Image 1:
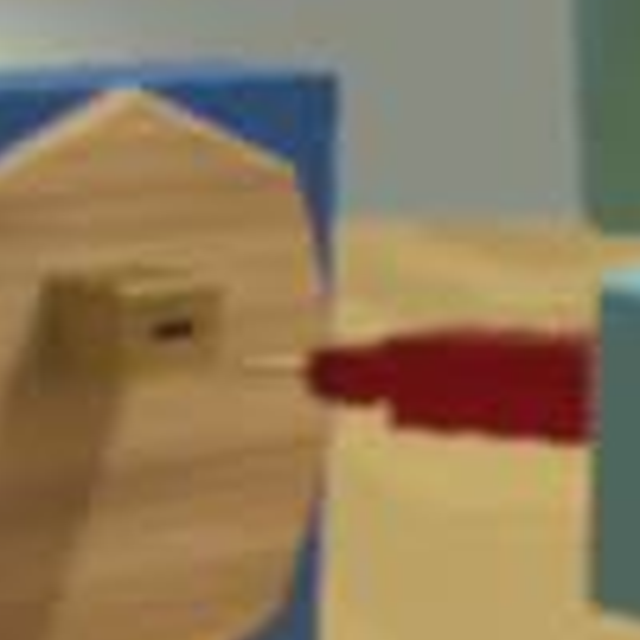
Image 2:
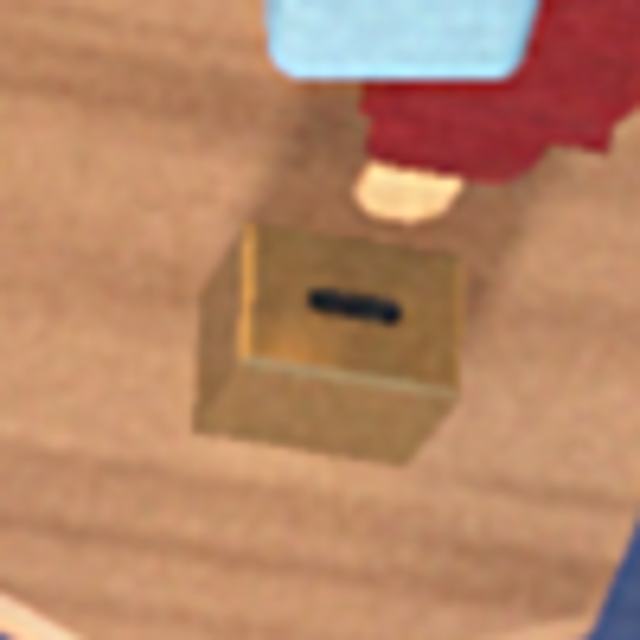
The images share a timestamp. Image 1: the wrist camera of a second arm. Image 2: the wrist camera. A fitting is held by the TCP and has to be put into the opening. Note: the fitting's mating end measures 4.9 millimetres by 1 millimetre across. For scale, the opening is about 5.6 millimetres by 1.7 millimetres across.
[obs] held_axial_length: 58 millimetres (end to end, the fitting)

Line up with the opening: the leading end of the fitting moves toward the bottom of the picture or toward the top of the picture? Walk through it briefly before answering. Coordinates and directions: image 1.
Leading end at (241, 363), opening at (173, 330)
Gap along the axis ≈ 8.4 mm
Pushed straight in, it lands at (176, 349)
Its miss has a component of 17.7 px toward the bottom of the picture
Scale that way ≈ 11.02 px/mm
Offset = 17.7 / 11.02 = 1.6 mm
So: Up
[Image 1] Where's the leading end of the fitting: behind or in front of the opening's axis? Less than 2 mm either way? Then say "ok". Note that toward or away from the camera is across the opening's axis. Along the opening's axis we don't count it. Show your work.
Image 1: leading end at (241, 363), opening at (173, 330)
Image 2: leading end at (391, 212), opening at (355, 306)
Let g be the gap along the axis, d the offset away from image 1's camera, and s the offset downward in image 1
s ≈ 1.6 mm
In image 1 it looks 6.6 mm out along the axis: 0.71 g + 0.71 d = 6.6
In image 2 it looks -1.3 mm across the axis (right is positive): -0.96 d - 0.28 s = -1.3
Solving: g = 8.4 mm, d = 0.9 mm
So: ok
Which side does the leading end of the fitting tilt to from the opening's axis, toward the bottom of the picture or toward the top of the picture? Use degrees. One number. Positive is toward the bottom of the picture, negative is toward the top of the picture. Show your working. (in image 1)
Leading end at (241, 363)
30 mm back along its center line: (514, 383)
If it were straight, that would be at (497, 416)
The difference has a component of 36.5 px toward the top of the picture
At about 12.13 px/mm, that's 36.5 / 12.13 = 3.0 mm
Its rear end leans asin(3.0 / 30) = 6° that way, so its leading end points toward the bottom of the picture
So: +6
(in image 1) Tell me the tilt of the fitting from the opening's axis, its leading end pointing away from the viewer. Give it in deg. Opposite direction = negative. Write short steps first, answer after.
If it were straight, the fitting would be seen about 46° from end-on
It's seen about 49° from end-on
Its rear end leans 49 - 46 = 3° away from the viewer, so its leading end points toward the viewer
So: -3
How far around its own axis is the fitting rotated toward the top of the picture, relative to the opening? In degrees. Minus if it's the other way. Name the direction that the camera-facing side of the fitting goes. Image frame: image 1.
+2
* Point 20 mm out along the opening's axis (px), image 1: (332, 363)
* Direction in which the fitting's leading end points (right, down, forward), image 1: [-0.79, 0.02, 0.61]
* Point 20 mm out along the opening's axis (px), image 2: (468, 149)
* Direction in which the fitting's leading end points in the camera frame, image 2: [-0.09, 0.46, 0.88]
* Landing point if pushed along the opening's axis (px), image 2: (347, 275)
